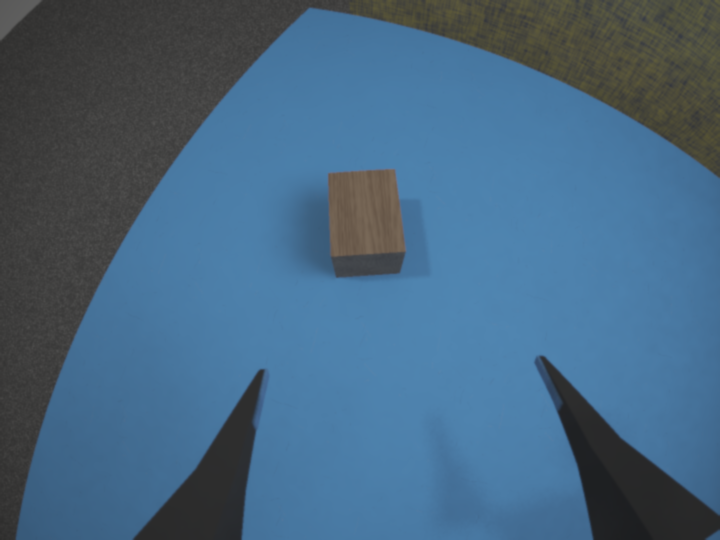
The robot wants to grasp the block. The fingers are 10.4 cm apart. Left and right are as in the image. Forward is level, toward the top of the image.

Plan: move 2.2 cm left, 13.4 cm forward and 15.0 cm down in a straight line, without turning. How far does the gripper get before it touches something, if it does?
All the way
